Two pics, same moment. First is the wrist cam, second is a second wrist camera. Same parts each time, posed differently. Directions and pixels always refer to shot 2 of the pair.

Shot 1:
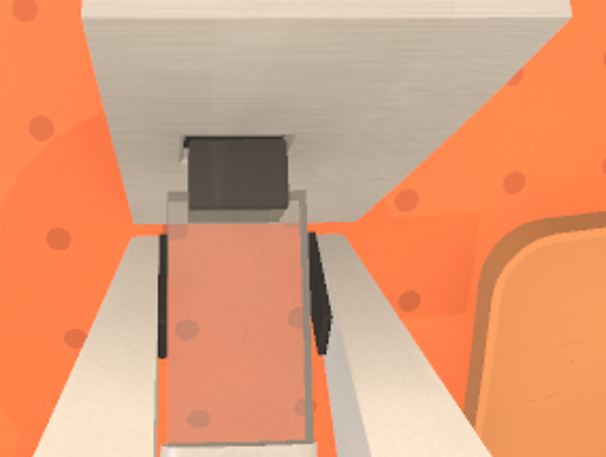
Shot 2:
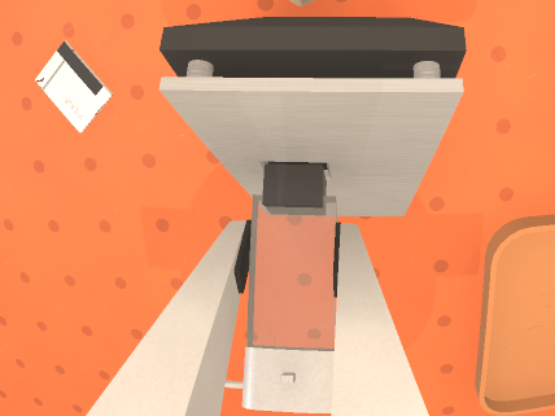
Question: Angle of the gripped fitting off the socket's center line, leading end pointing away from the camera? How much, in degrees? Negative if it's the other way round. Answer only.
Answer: 0

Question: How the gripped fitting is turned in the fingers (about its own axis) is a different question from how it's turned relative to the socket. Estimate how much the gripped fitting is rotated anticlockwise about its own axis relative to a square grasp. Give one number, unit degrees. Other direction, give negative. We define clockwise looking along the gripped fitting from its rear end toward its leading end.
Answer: 0

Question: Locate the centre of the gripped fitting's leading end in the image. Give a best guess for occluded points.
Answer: (296, 171)

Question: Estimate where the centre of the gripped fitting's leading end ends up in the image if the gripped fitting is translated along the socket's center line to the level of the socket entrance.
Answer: (296, 171)

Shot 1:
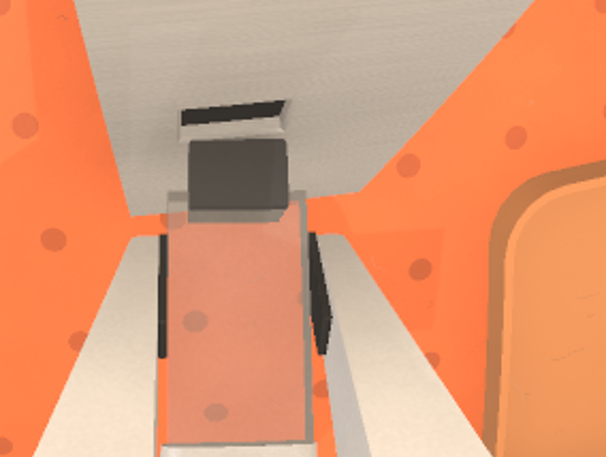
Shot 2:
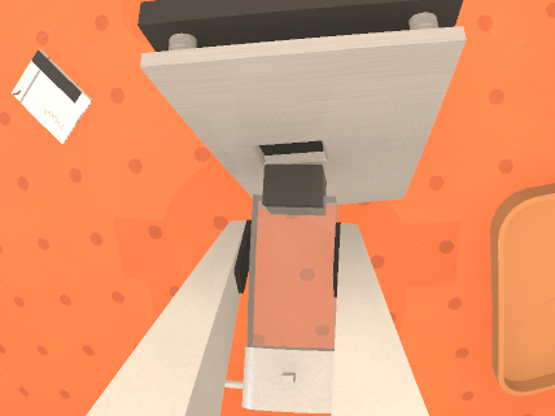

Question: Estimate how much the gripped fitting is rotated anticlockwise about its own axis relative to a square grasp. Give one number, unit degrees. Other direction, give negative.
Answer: 0

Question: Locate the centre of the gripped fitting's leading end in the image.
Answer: (296, 171)

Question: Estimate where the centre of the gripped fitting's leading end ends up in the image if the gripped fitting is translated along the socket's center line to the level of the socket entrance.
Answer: (296, 162)

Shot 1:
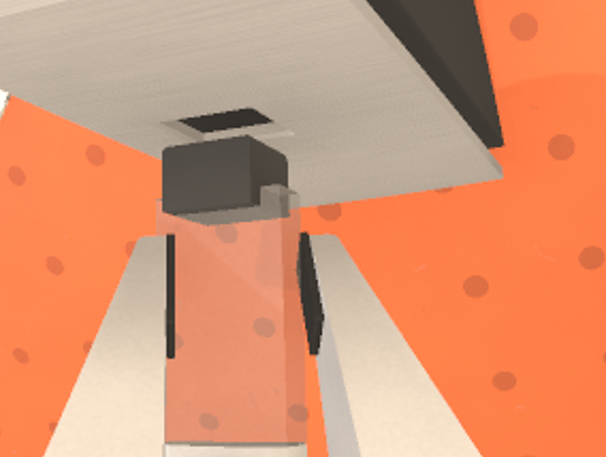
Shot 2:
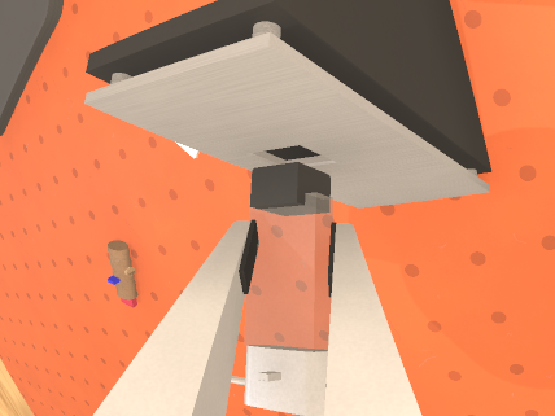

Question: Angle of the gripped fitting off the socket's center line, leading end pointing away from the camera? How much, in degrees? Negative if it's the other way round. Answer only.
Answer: 0

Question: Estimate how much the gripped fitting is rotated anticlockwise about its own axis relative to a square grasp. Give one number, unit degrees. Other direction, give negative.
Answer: 30

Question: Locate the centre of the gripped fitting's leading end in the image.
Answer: (291, 171)

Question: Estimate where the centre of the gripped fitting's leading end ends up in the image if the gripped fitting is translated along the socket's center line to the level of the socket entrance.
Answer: (292, 158)

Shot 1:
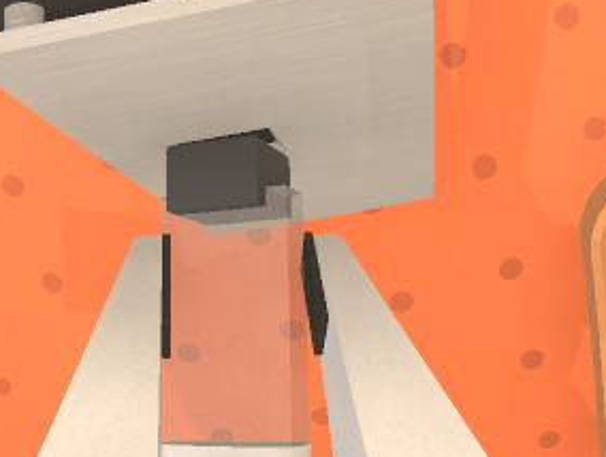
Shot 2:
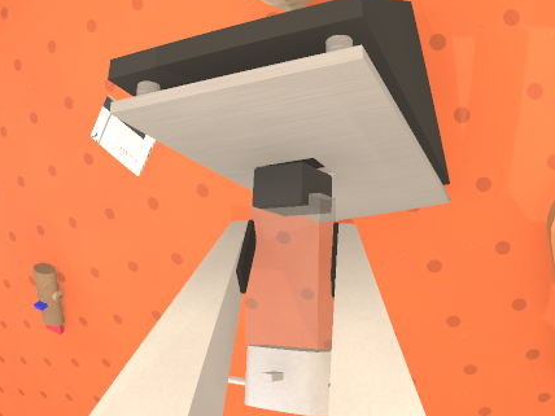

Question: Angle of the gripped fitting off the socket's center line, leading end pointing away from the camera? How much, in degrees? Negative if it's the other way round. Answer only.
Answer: -2

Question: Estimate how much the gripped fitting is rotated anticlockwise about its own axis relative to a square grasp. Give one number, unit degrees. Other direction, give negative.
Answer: 27

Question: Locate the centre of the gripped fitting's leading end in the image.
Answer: (293, 171)

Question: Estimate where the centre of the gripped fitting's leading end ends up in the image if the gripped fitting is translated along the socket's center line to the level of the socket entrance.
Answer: (293, 168)

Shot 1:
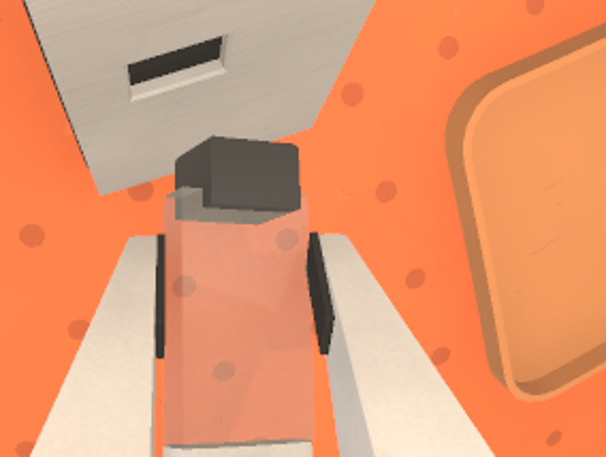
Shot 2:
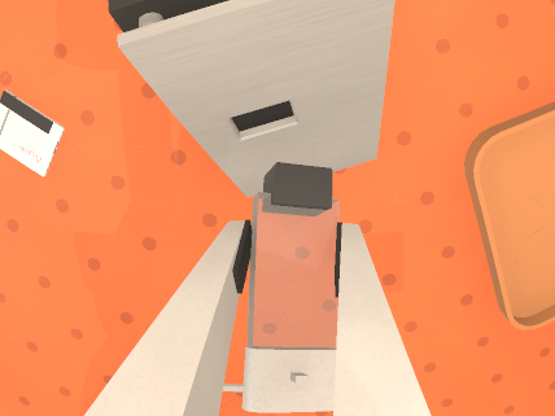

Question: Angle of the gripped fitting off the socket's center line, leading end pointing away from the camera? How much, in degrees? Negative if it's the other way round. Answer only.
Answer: -1

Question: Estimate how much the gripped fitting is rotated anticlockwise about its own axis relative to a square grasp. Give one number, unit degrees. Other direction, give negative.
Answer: -21

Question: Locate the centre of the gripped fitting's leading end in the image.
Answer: (297, 171)

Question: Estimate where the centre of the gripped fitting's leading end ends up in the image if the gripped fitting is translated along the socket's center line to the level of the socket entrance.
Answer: (282, 122)
